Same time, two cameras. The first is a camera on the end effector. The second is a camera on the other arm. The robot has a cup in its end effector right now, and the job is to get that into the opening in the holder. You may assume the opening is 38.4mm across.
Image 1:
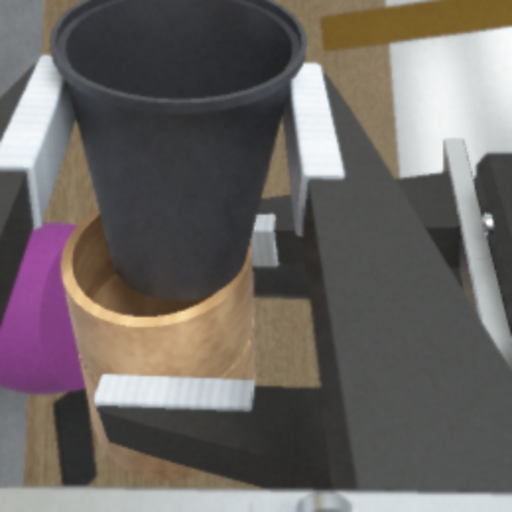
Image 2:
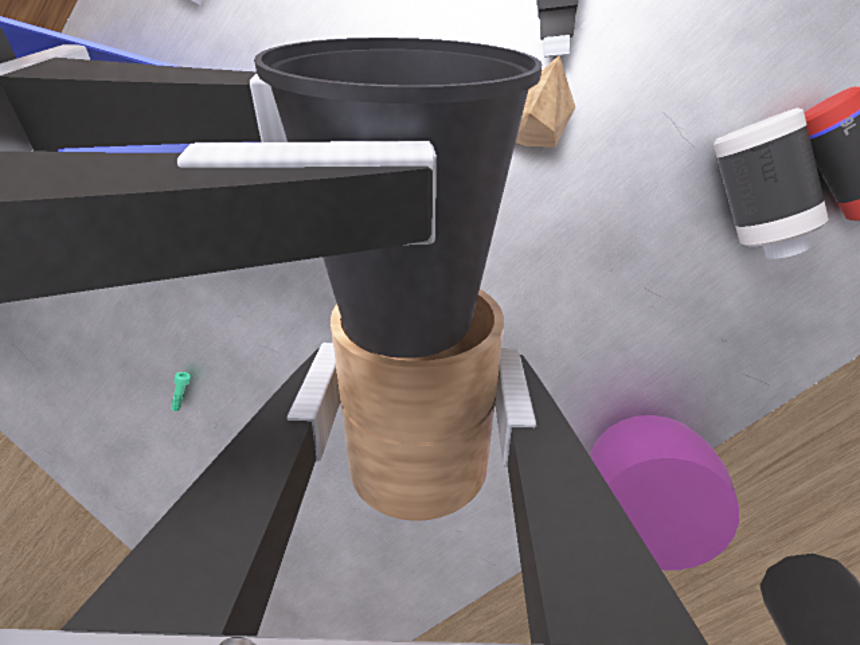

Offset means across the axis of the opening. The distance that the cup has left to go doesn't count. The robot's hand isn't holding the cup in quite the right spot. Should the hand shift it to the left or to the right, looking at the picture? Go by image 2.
It should shift it to the right.
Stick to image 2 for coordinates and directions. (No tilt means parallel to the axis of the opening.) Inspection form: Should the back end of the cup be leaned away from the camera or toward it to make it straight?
The back end should be leaned 4° away from the camera.
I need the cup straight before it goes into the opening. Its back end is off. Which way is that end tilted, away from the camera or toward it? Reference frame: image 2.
Toward the camera.
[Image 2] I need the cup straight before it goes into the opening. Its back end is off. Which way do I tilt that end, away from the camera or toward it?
Away from the camera.
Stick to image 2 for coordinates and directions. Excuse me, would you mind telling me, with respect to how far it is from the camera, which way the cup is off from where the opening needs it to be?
Too near the camera
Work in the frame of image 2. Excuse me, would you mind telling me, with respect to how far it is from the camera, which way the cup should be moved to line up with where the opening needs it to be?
Farther from the camera
